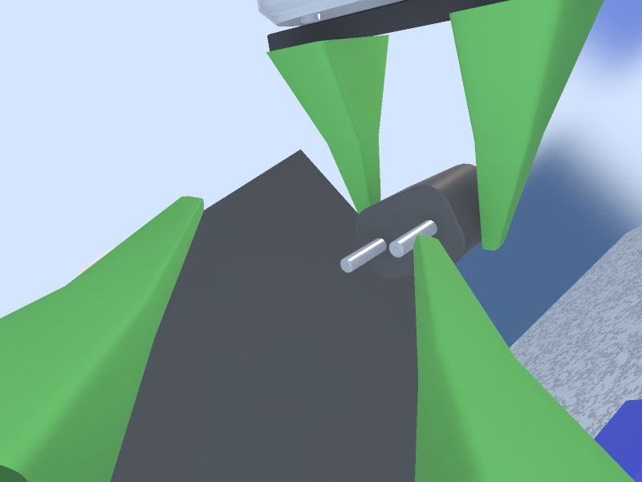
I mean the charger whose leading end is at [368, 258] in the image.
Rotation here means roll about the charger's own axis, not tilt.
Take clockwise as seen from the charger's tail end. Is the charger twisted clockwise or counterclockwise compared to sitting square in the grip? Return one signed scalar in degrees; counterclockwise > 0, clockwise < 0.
-24
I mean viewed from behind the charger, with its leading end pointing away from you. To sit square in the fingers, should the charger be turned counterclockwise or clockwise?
counterclockwise
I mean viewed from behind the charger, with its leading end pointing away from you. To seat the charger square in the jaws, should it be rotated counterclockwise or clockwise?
counterclockwise
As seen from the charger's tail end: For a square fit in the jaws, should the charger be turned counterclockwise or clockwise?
counterclockwise
